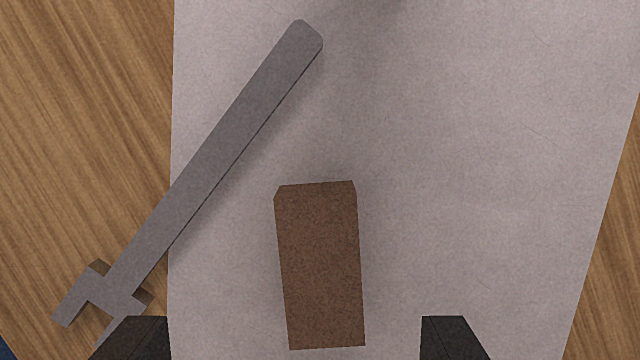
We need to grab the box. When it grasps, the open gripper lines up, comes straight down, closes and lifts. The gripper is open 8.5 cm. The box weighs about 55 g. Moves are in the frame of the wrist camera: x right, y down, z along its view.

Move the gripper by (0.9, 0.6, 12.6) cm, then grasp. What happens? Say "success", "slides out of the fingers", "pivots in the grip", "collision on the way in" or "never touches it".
success
